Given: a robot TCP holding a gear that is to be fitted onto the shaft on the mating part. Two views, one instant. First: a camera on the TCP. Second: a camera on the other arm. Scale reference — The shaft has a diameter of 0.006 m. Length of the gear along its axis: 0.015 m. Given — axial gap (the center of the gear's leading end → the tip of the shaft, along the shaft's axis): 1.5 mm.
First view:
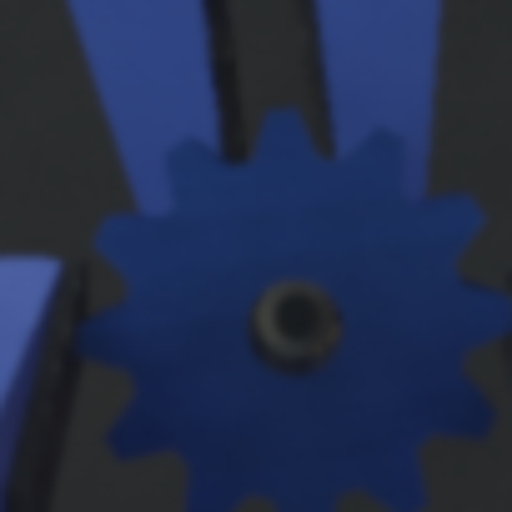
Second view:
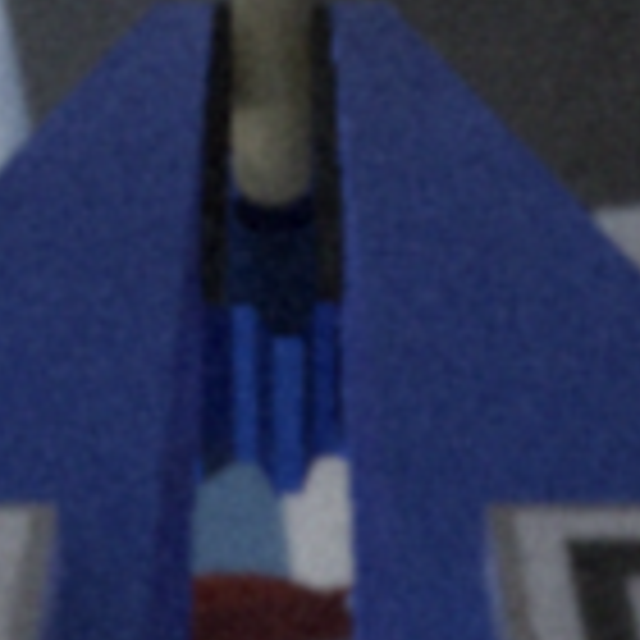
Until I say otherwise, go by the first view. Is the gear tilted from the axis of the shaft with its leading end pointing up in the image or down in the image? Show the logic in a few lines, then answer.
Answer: Leading end at [297, 313]
10 mm back along its center line: [296, 322]
If it were straight, that would be at [293, 312]
The difference has a component of 9.8 px down in the image
At about 14.07 px/mm, that's 9.8 / 14.07 = 0.7 mm
Its back end leans asin(0.7 / 10) = 4° that way, so its leading end points up in the image
=> Up

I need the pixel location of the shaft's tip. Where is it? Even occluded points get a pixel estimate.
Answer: [296, 316]

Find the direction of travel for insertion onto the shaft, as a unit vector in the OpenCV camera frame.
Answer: [0.02, 0.10, 0.99]

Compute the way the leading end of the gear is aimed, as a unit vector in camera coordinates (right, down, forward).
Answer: [0.00, 0.03, 1.00]

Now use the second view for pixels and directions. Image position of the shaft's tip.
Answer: [272, 191]

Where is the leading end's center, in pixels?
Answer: [274, 210]

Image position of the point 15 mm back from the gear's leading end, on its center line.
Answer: [275, 356]

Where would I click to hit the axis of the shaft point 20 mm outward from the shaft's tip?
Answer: [272, 397]

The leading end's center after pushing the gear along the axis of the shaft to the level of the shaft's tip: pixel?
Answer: [274, 193]

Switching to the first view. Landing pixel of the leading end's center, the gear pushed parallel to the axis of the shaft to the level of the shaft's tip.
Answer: [298, 313]

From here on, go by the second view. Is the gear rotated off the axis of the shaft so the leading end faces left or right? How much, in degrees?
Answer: Left, 1°
